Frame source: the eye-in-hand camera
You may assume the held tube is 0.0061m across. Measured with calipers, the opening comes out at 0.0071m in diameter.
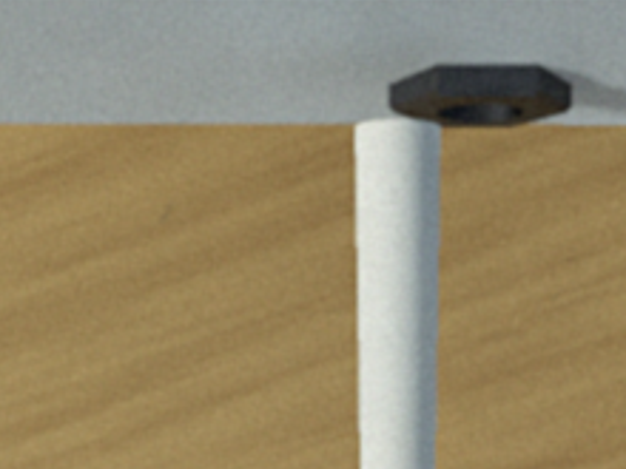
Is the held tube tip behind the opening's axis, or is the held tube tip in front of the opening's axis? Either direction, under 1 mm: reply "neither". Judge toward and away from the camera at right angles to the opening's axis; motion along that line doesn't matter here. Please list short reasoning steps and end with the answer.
Tip at (398,128), opening at (479,113)
Gap along the axis ≈ 2.5 mm
Pushed straight in, it lands at (398,88)
Its miss has a component of 25.3 px toward the viewer
Scale that way ≈ 2.88 px/mm
Offset = 25.3 / 2.88 = 8.8 mm
=> In front

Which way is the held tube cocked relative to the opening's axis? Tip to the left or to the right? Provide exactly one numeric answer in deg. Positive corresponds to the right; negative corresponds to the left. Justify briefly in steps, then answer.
Tip at (398,128)
20 mm back along its center line: (398,411)
If it were straight, that would be at (397,411)
The difference has a component of 0.4 px to the right
At about 12.52 px/mm, that's 0.4 / 12.52 = 0.0 mm
Its rear end leans asin(0.0 / 20) = 0° that way
=> 0

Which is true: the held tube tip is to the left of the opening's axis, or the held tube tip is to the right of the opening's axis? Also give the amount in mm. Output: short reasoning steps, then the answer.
Tip at (398,128), opening at (479,113)
Gap along the axis ≈ 2.5 mm
Pushed straight in, it lands at (398,88)
Its miss has a component of 81.2 px to the left
Scale that way ≈ 13.28 px/mm
Offset = 81.2 / 13.28 = 6.1 mm
=> Left, 6.1 mm

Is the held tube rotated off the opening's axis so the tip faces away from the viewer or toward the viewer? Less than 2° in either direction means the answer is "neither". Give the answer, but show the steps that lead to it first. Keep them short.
Tip at (398,128)
20 mm back along its center line: (398,411)
If it were straight, that would be at (397,411)
The difference has a component of 0.0 px away from the viewer
At about 1.75 px/mm, that's 0.0 / 1.75 = 0.0 mm
Its rear end leans asin(0.0 / 20) = 0° that way
=> neither
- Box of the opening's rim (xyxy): [435, 103, 524, 121]
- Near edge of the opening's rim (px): (481,103)
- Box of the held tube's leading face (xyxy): [356, 119, 440, 135]
